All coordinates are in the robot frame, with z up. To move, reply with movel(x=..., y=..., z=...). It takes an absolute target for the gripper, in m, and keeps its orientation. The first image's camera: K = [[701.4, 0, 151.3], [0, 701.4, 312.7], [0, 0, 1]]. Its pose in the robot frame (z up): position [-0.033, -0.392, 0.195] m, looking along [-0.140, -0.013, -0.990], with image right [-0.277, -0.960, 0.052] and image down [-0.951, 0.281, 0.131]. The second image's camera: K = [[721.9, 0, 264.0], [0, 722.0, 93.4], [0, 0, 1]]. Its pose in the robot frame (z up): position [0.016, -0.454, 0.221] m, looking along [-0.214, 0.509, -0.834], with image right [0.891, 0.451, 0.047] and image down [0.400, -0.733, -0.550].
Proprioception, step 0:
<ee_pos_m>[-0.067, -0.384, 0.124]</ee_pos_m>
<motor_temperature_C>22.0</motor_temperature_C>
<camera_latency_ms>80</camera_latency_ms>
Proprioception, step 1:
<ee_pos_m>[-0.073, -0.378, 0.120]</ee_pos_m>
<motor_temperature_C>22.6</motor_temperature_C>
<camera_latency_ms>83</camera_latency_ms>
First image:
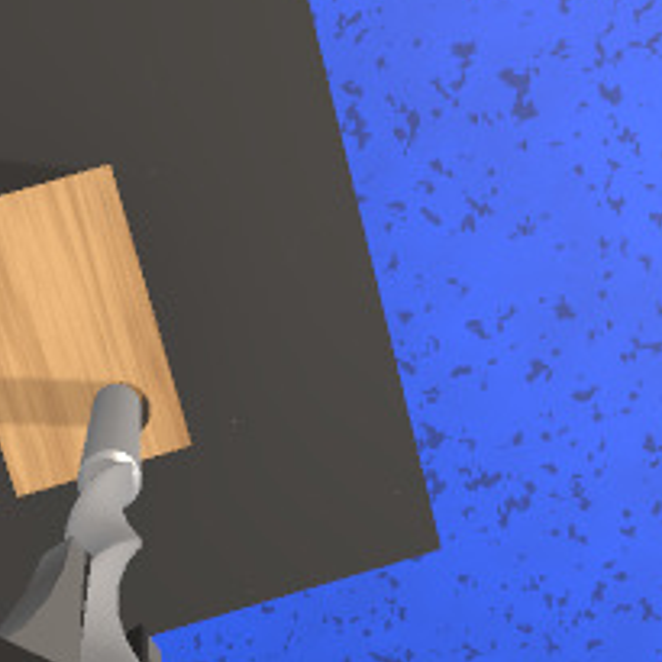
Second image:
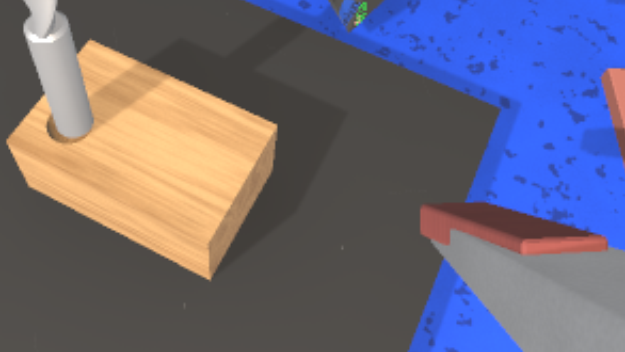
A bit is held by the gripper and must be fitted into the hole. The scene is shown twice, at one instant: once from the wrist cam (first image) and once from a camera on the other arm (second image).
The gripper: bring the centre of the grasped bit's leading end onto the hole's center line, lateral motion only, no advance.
movel(x=-0.075, y=-0.378, z=0.120)
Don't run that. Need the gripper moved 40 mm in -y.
movel(x=-0.073, y=-0.418, z=0.120)
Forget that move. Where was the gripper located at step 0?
[-0.067, -0.384, 0.124]
